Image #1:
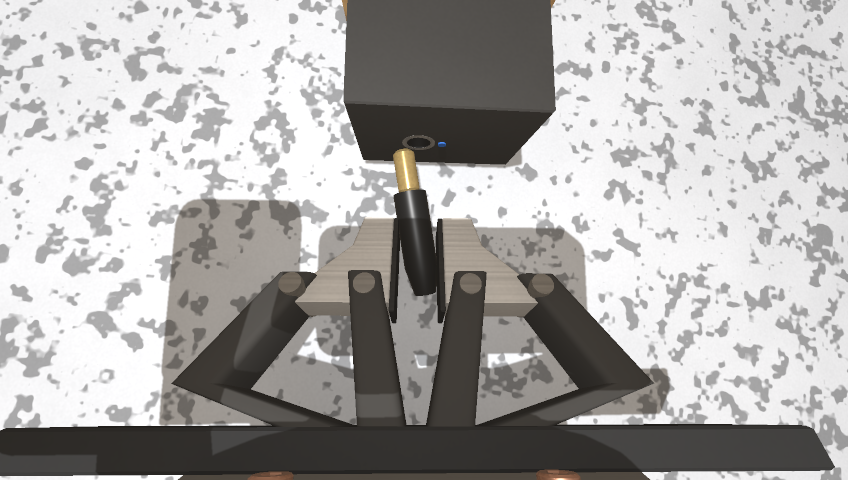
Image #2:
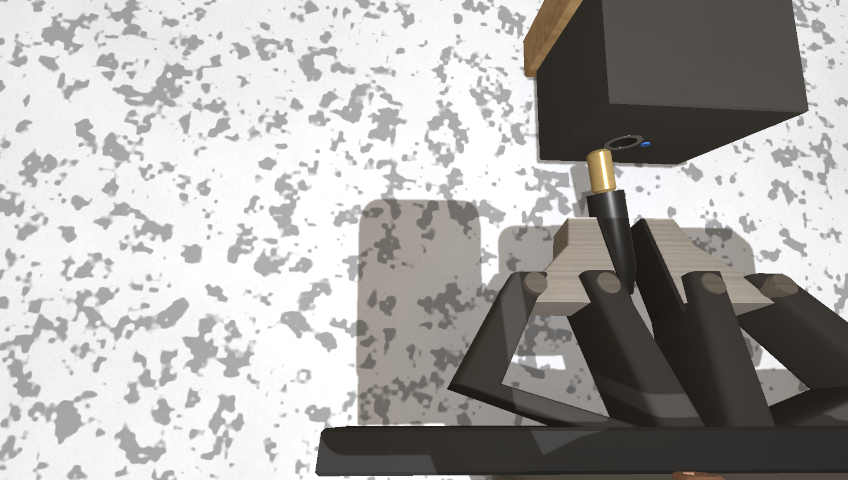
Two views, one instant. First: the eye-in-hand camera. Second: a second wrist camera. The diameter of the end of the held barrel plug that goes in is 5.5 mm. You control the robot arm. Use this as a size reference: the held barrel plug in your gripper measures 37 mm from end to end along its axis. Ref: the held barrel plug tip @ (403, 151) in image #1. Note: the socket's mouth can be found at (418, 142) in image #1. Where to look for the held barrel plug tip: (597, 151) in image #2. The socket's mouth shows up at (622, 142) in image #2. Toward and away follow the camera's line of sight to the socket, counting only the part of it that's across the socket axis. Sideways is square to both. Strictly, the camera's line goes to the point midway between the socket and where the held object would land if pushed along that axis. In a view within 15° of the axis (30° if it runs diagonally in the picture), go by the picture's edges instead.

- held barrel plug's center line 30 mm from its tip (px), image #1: (421, 266)
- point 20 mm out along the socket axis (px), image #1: (417, 223)
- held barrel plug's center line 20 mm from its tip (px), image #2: (610, 227)
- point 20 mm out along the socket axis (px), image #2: (629, 223)
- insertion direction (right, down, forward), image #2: [0.01, -0.99, 0.12]
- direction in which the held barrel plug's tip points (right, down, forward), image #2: [-0.15, -0.99, 0.01]
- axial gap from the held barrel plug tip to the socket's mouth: 0.0005 m
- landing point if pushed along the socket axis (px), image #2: (597, 149)
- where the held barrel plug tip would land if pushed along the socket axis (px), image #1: (403, 149)
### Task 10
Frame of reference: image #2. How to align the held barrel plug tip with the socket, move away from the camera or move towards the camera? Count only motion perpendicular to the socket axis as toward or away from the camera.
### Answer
towards
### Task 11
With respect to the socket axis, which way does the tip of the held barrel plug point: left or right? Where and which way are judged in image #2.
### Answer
left
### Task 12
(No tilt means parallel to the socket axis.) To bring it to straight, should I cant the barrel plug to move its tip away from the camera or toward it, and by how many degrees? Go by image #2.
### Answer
Tip away from the camera, 10°
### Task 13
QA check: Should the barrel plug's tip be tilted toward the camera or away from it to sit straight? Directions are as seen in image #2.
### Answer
The tip should be tilted 10° away from the camera.
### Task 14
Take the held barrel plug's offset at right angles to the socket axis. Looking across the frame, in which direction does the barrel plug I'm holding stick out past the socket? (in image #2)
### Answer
To the left.
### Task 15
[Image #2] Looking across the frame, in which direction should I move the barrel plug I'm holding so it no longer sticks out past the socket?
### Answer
To the right.
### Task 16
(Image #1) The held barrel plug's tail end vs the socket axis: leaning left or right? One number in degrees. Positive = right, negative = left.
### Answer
+10
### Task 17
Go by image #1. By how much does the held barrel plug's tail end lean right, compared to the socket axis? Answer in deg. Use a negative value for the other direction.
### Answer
+10
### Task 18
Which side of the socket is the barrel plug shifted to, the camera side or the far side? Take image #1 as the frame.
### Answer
The far side, 3.9 mm.
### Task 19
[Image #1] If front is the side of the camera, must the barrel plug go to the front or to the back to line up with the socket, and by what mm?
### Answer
To the front, 3.9 mm.
